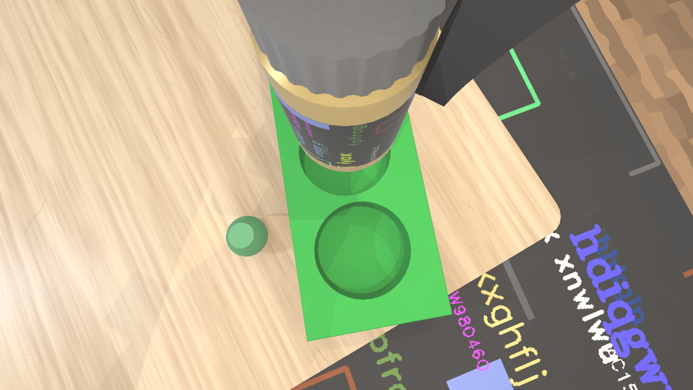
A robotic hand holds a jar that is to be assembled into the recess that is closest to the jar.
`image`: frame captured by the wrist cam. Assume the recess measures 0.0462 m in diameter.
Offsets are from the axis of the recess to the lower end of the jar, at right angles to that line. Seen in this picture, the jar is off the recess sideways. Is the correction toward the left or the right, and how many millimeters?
Toward the left, 1.0 mm

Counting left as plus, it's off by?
-1.0 mm

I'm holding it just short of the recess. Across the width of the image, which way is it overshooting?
To the right.

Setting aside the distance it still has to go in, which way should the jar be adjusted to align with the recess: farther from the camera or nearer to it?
Farther
